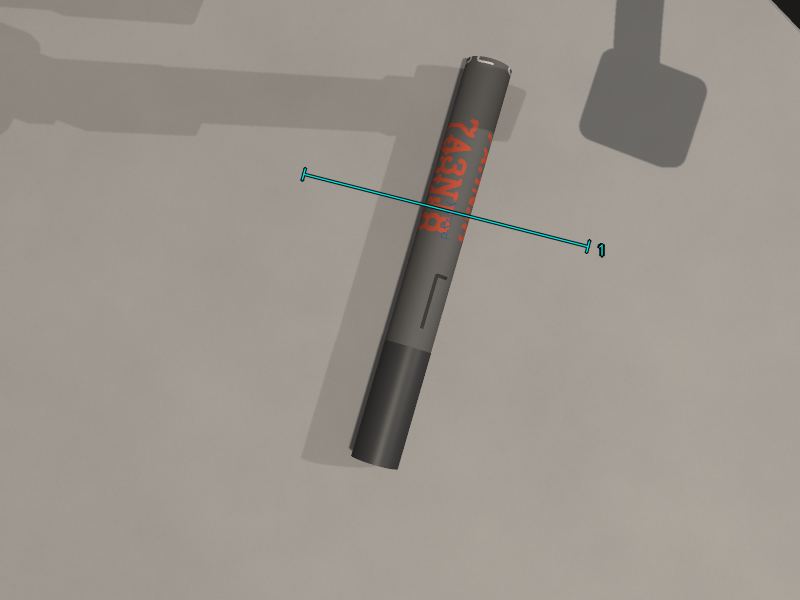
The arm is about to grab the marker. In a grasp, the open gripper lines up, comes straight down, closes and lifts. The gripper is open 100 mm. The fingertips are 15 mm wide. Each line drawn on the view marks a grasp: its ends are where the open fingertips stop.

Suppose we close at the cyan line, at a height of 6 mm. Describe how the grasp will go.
It's held firmly, and lifts cleanly.
